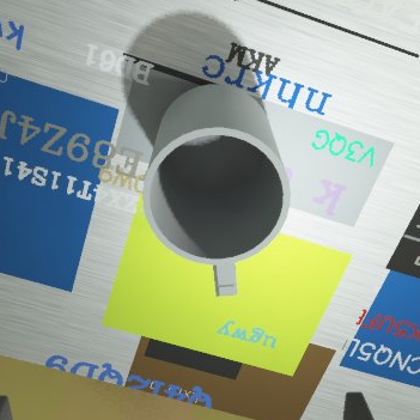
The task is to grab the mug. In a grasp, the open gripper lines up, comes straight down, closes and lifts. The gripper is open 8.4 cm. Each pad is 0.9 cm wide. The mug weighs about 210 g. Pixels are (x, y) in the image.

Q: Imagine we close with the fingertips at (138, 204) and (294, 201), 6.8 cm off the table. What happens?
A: It's held firmly, and lifts cleanly.
